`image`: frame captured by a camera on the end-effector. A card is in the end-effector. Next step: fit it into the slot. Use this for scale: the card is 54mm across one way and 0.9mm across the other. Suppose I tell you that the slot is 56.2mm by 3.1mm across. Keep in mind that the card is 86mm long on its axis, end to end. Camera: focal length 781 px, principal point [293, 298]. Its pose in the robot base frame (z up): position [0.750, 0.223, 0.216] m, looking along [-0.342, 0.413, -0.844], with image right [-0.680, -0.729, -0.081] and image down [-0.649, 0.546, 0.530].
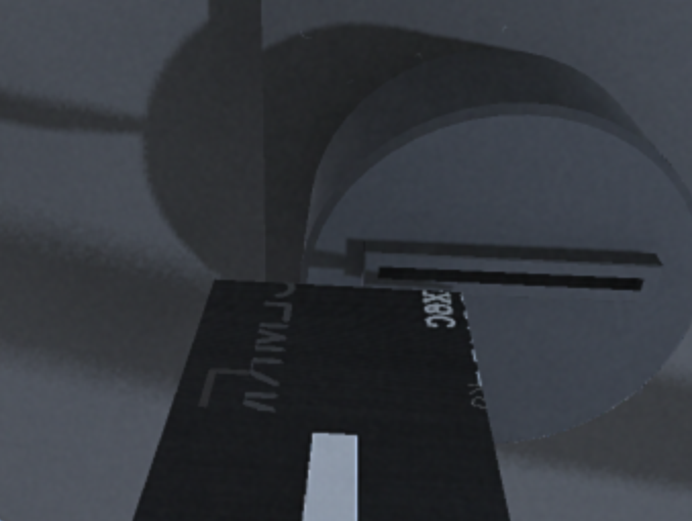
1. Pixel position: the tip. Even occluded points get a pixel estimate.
[336, 287]

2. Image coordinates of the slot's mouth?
[509, 278]

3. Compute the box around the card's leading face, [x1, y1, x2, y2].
[220, 279, 455, 295]

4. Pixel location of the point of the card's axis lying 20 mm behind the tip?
[333, 337]

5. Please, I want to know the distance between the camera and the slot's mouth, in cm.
17.5 cm

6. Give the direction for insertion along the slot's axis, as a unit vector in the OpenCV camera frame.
[0.08, -0.53, 0.84]

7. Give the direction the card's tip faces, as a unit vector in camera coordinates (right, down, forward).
[0.08, -0.51, 0.86]

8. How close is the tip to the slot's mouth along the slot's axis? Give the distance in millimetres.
2.0 mm

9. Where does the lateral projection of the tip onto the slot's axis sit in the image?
[510, 283]

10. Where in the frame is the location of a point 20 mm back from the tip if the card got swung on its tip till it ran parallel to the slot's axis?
[333, 339]

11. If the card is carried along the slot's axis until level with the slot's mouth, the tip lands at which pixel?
[337, 282]

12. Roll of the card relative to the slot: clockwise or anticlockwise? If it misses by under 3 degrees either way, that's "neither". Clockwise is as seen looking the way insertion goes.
neither

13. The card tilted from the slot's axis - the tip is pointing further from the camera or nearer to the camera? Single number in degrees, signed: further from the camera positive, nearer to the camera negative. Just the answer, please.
+1

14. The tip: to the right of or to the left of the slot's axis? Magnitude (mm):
36.9 mm left

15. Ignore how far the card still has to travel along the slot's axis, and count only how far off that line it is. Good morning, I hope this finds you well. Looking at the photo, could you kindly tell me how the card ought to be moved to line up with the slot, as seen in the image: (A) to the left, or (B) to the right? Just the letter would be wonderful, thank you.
B

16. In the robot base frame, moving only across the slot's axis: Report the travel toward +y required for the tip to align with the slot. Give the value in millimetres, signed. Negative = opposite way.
-28.9

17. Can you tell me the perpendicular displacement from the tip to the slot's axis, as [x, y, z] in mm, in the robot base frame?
[-23.2, -28.9, 0.0]

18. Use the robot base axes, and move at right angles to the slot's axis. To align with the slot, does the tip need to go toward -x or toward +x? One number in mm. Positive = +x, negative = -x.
-23.2

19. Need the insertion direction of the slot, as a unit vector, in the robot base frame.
[0.00, 0.00, -1.00]

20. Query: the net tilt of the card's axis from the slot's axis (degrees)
2
